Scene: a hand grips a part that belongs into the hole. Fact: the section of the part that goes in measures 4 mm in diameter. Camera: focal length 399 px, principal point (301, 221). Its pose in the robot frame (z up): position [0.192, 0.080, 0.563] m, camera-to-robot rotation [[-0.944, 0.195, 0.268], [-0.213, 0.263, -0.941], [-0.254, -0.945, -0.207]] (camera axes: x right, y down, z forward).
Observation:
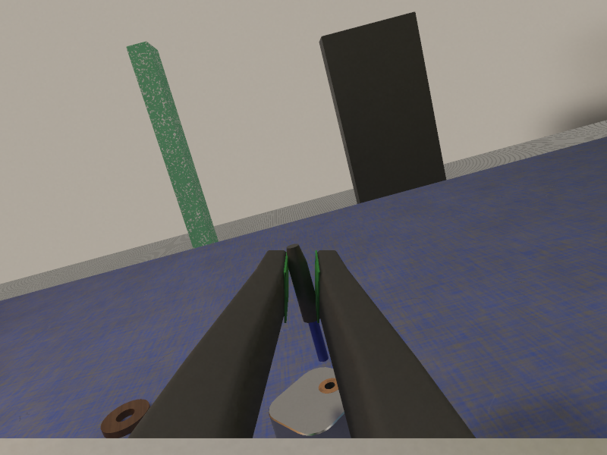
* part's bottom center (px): (323, 360)
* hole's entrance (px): (329, 385)
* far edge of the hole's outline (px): (328, 382)
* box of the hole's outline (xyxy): [324, 382, 335, 389]
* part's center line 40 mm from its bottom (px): (297, 263)
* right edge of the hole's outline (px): (335, 384)
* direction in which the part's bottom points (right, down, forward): [0.25, 0.95, 0.21]
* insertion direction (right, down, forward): [0.25, 0.94, 0.21]
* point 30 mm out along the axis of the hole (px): (310, 316)
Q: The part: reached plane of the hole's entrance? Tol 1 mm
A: no
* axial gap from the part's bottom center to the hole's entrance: 12 mm
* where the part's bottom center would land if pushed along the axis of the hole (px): (331, 386)
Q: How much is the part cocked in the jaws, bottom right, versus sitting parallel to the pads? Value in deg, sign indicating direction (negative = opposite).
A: 15
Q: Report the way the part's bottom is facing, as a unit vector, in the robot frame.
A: [0.00, 0.00, -1.00]
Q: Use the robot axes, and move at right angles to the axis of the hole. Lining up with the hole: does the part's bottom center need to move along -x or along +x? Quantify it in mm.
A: +x, 1 mm
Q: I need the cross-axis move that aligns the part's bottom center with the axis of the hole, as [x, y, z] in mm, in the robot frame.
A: [0.6, -0.4, 0.0]
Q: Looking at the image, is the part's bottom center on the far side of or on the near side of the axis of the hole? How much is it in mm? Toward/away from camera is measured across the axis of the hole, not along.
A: near side, 1 mm
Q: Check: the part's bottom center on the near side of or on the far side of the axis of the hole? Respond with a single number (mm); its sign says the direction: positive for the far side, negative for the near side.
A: -1
